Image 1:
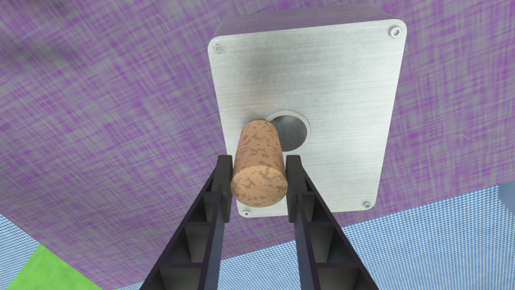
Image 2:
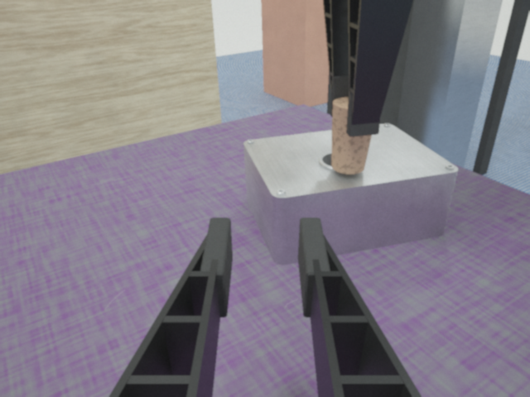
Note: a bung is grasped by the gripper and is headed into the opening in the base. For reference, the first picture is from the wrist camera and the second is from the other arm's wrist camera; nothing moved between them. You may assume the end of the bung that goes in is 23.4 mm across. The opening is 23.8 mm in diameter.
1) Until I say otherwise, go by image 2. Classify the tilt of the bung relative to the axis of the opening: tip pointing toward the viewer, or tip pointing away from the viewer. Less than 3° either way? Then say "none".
none

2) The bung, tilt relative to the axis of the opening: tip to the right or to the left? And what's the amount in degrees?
2° left

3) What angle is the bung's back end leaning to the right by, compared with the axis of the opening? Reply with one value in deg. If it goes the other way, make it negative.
2

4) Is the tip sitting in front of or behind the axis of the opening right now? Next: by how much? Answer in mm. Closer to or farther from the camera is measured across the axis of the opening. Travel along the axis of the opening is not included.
14 mm in front

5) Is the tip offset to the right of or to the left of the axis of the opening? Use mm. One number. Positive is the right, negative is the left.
5

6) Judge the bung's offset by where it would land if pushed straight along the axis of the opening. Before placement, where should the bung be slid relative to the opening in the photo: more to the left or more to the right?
It should be slid more to the left.
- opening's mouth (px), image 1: (285, 134)
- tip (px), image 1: (259, 135)
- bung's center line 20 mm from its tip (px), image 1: (259, 158)
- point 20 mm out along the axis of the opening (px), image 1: (288, 155)
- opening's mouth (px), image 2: (340, 159)
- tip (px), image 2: (347, 167)
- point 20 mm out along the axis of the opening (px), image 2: (342, 130)
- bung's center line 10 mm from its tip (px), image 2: (349, 152)
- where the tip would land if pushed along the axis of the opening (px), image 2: (347, 169)
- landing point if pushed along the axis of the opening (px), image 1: (259, 134)
